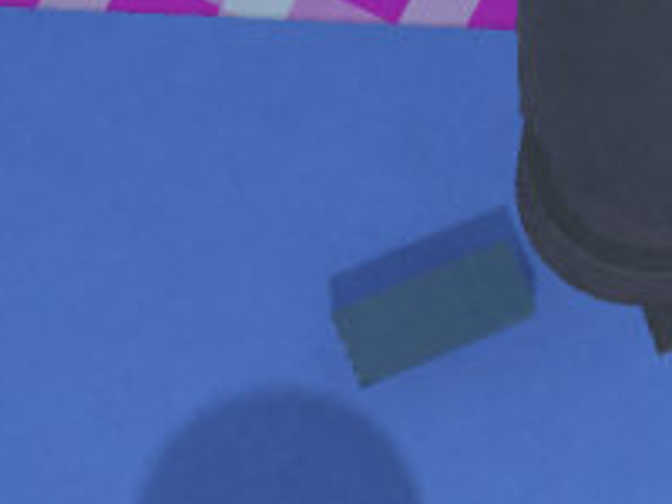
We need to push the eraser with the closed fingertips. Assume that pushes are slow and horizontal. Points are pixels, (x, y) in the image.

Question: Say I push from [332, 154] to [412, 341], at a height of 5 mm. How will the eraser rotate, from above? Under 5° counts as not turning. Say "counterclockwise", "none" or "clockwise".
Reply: counterclockwise
